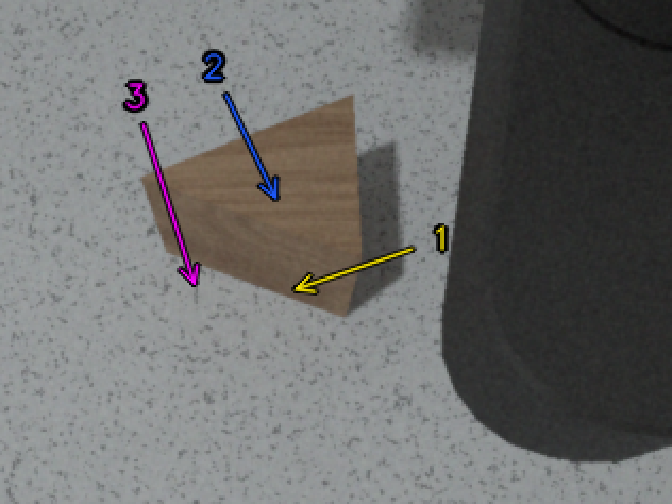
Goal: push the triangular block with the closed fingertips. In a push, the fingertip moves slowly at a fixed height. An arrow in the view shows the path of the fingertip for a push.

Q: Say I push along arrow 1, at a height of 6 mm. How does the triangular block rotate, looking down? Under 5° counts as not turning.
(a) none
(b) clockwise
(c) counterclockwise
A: b
